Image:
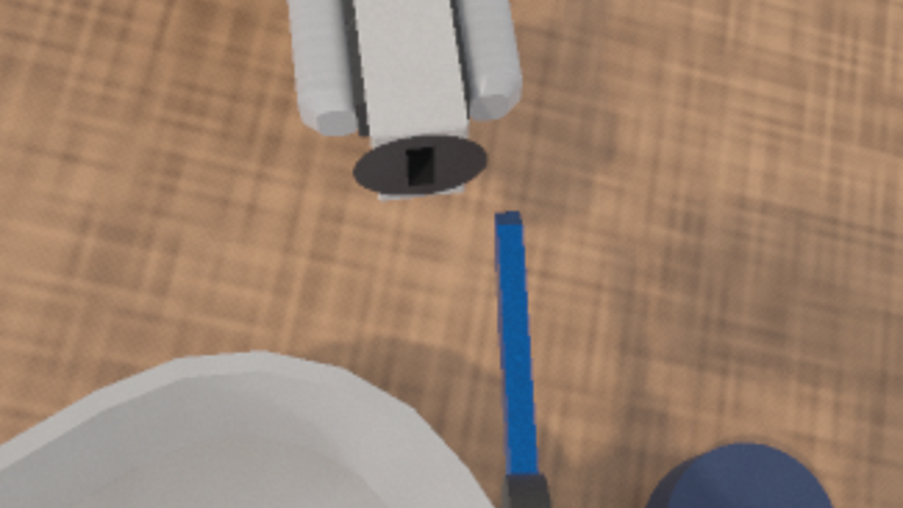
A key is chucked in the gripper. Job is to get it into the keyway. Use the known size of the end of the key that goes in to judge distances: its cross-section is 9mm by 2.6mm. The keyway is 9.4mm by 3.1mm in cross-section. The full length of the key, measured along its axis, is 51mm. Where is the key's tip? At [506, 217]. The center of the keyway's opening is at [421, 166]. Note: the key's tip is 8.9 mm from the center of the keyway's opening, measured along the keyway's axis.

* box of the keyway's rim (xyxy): [405, 145, 435, 186]
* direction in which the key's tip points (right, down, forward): [-0.06, -0.92, 0.39]
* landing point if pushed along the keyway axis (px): [494, 142]
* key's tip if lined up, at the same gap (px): [430, 240]
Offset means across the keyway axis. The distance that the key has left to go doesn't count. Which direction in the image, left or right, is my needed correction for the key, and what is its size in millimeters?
Left, 8.3 mm
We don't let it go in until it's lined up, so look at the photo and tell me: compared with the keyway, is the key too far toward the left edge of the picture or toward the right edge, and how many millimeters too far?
Toward the right edge, 8.3 mm
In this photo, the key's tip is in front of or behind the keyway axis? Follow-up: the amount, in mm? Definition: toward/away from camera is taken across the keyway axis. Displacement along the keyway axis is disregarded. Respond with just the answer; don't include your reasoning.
in front, 3.4 mm
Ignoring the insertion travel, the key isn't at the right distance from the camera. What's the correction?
Move it farther from the camera.
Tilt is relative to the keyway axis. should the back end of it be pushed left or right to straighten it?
right
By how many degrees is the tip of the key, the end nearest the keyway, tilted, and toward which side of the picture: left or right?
5° to the right
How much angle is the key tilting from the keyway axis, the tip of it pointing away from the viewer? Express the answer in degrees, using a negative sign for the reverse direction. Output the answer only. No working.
3
